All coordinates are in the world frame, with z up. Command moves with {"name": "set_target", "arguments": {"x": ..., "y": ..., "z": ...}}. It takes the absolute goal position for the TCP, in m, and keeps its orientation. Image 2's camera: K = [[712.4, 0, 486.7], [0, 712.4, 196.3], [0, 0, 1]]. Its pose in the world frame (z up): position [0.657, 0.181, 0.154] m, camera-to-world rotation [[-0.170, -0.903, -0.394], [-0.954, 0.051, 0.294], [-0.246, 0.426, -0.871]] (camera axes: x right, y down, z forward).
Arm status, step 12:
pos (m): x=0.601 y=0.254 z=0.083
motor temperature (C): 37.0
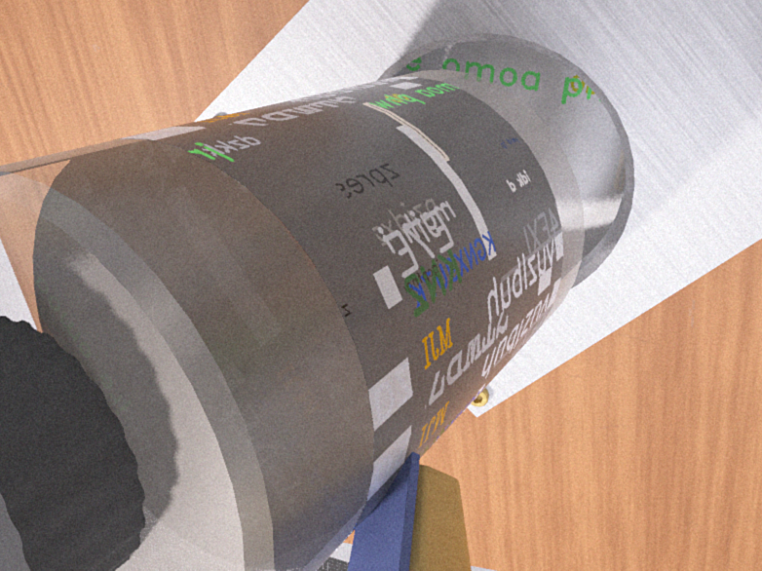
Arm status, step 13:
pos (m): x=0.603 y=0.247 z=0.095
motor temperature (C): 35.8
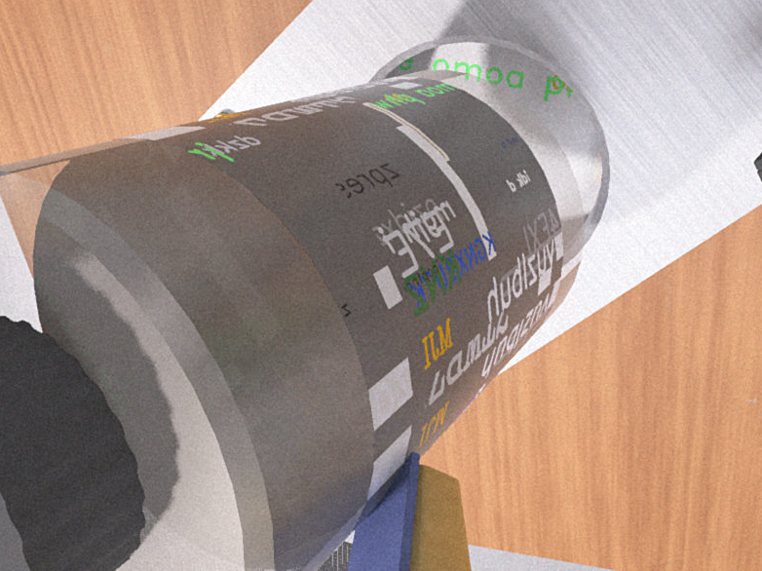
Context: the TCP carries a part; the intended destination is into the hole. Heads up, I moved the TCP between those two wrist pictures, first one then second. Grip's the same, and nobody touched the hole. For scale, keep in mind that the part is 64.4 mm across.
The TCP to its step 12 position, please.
{"name": "set_target", "arguments": {"x": 0.601, "y": 0.254, "z": 0.083}}
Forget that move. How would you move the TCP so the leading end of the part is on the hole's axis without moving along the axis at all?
{"name": "set_target", "arguments": {"x": 0.604, "y": 0.247, "z": 0.095}}
